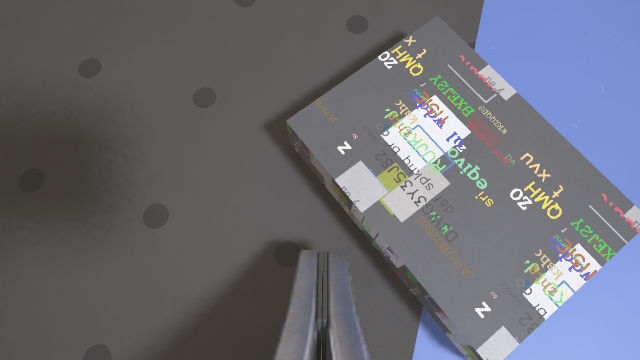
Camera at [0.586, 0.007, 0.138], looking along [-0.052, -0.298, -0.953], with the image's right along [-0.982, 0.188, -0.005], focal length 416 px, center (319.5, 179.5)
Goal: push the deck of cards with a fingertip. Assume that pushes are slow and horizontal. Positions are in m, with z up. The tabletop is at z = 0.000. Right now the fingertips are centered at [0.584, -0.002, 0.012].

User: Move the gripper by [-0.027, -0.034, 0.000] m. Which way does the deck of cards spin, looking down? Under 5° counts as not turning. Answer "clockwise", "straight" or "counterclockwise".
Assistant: clockwise
